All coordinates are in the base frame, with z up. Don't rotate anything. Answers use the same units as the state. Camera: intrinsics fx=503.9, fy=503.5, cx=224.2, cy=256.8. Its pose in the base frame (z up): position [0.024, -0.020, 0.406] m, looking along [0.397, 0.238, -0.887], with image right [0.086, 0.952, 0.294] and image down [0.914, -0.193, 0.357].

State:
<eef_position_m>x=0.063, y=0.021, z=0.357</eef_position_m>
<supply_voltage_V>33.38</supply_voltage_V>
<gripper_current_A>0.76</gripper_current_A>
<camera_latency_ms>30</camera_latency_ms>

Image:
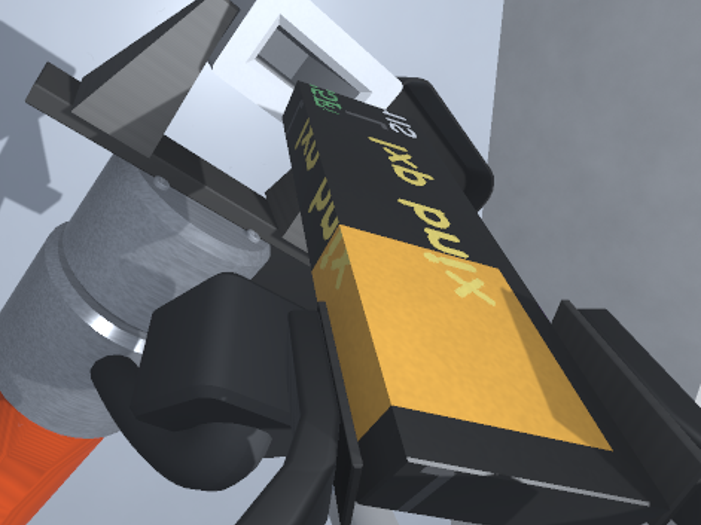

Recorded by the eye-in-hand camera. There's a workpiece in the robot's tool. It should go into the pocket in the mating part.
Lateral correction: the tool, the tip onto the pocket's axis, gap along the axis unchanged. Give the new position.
x=0.060, y=0.020, z=0.357

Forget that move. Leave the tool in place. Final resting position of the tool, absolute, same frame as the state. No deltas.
x=0.063, y=0.021, z=0.357
